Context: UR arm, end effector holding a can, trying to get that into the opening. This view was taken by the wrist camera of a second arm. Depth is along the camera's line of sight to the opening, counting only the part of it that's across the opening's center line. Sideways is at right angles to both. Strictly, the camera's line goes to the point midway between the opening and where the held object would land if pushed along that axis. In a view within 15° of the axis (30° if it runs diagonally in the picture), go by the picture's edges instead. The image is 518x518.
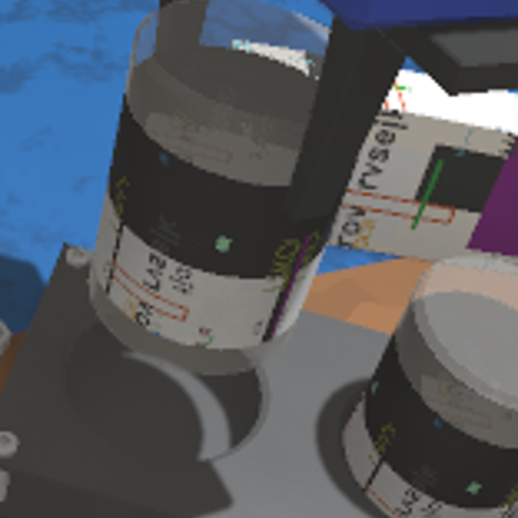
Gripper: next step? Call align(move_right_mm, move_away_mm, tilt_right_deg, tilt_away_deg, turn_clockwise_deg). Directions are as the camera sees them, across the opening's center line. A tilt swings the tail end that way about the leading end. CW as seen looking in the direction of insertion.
align(-0.5, 0.2, 0, 0, 0)
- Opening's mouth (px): (166, 377)
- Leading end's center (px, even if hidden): (191, 300)
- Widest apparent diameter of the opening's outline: 200 px
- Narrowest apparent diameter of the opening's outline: 147 px
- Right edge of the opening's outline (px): (261, 406)
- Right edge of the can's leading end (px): (283, 328)
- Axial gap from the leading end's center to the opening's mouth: 29.4 mm
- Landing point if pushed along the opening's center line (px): (167, 378)
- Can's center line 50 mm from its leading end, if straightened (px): (237, 137)
